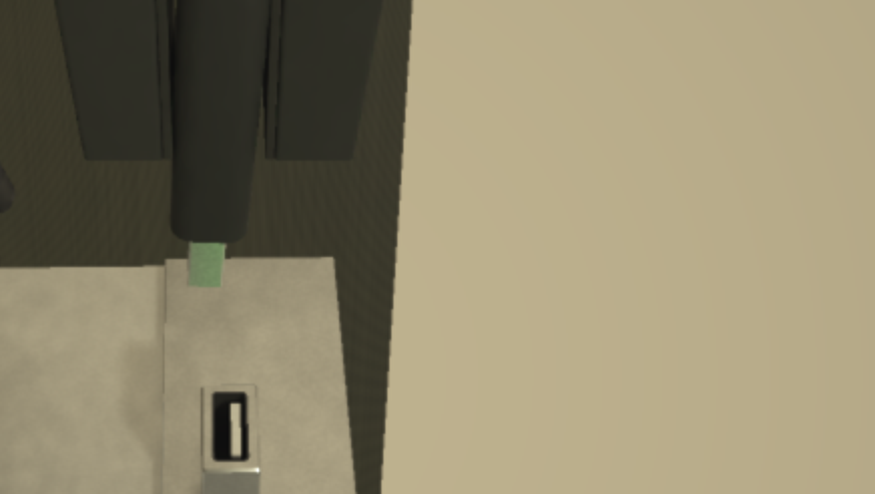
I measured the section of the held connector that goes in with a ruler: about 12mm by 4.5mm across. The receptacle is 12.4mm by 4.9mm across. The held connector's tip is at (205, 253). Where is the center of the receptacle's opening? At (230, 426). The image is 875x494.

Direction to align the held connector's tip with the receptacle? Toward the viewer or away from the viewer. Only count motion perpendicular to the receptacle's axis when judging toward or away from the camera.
Toward
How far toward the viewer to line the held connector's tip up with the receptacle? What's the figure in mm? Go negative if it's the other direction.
3.2
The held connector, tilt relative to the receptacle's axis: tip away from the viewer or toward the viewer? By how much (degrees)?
Away, 2°
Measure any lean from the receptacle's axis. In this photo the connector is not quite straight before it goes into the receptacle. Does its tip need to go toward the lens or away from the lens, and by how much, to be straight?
Toward the lens, 2°
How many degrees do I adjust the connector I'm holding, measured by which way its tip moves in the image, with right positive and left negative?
3°
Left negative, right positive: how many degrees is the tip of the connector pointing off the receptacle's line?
-3°
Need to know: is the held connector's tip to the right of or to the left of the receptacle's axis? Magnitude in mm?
Left, 3.5 mm
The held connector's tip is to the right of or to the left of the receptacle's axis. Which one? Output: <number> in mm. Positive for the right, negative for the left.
-3.5
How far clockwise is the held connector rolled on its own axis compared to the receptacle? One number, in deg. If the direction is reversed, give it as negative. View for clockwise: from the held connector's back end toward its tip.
1
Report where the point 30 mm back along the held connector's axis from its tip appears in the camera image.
(216, 77)
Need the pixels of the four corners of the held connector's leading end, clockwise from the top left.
(188, 219), (222, 220), (222, 288), (187, 287)
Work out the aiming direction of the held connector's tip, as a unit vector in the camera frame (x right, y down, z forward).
[-0.05, 0.59, 0.81]
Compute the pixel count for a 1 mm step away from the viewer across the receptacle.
5.4
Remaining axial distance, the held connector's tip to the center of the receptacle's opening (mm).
34.7 mm
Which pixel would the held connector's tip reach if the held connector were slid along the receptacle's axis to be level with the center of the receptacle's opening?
(206, 409)
